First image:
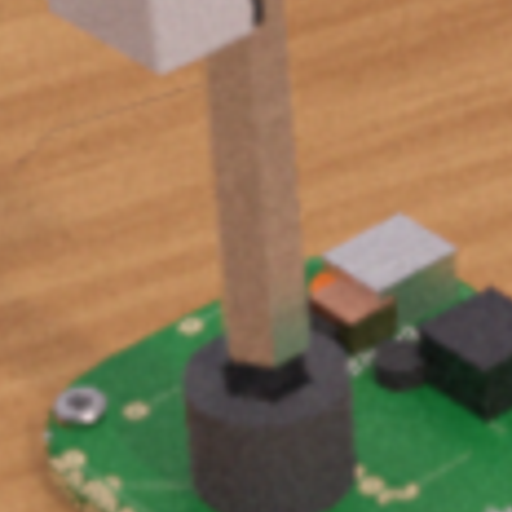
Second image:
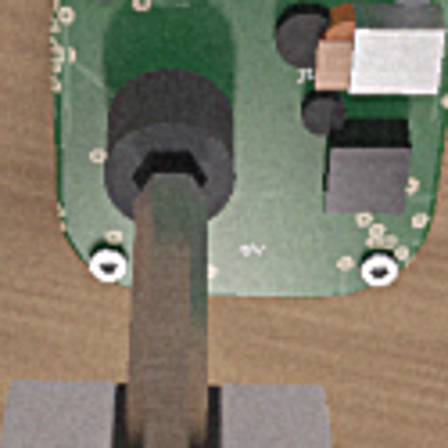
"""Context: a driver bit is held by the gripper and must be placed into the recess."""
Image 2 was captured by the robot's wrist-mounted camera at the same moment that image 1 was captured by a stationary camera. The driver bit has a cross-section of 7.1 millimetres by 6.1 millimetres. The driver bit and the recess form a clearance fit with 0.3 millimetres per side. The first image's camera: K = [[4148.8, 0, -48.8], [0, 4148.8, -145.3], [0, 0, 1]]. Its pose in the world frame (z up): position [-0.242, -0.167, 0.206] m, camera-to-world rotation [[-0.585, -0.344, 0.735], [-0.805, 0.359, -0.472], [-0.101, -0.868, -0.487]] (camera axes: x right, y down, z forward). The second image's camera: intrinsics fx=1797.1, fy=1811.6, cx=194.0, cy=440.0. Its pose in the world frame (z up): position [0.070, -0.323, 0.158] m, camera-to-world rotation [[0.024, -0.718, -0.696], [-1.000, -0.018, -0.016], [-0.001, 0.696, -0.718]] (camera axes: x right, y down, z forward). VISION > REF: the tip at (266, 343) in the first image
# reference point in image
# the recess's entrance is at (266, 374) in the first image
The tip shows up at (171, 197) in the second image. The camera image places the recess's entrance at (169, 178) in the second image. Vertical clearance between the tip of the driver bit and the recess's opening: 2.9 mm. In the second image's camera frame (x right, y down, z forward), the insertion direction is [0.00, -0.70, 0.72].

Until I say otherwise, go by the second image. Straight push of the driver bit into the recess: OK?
Yes. It's lined up and straight, so slide it straight in.
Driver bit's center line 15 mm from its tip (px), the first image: (253, 181)
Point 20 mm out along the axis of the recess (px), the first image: (249, 158)
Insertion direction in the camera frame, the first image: [0.10, 0.87, 0.49]
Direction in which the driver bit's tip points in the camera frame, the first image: [0.10, 0.87, 0.49]
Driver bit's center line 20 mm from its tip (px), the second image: (168, 332)
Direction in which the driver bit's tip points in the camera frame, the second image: [0.00, -0.70, 0.72]
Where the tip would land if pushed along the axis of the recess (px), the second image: (171, 179)
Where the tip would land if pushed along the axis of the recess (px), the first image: (269, 374)
